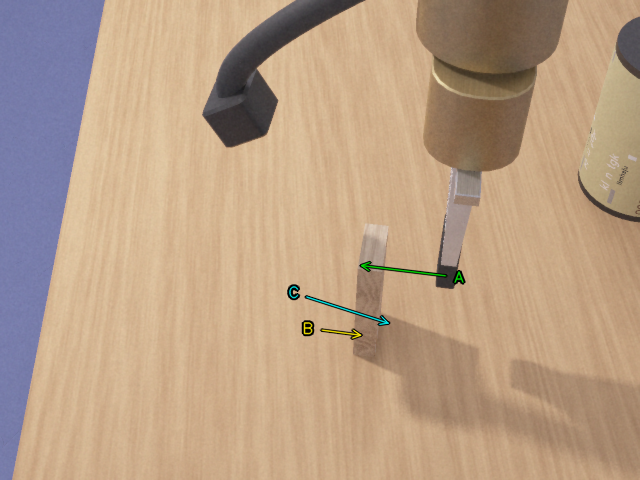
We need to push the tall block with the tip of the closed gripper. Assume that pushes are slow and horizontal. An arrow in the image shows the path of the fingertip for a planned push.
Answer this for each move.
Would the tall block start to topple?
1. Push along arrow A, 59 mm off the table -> Yes
